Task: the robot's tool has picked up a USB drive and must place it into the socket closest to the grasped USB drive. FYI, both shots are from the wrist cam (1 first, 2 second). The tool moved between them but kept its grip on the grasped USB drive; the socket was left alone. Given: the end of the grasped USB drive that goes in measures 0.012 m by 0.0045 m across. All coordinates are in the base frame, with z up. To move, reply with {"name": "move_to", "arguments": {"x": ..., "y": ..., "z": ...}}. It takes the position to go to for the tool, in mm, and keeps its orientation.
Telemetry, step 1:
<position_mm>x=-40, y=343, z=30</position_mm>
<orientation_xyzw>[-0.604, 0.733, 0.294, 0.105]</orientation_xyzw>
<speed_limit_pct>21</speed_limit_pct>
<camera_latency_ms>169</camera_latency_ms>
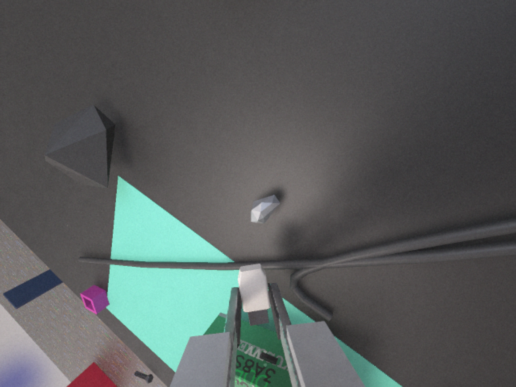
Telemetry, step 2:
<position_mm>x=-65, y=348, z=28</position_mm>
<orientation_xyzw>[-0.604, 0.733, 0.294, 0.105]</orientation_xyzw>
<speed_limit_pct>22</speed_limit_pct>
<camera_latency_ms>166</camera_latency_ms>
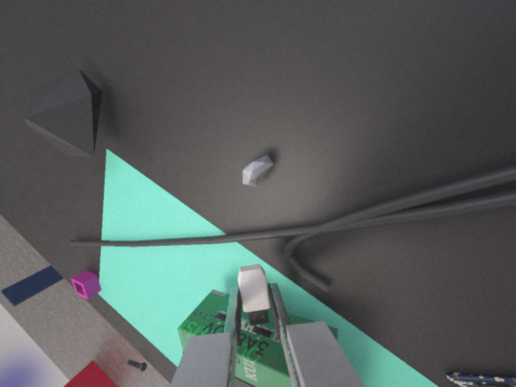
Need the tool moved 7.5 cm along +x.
{"name": "move_to", "arguments": {"x": 10, "y": 348, "z": 28}}

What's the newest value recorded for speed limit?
22%

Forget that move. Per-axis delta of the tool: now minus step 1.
x=-25, y=5, z=-2
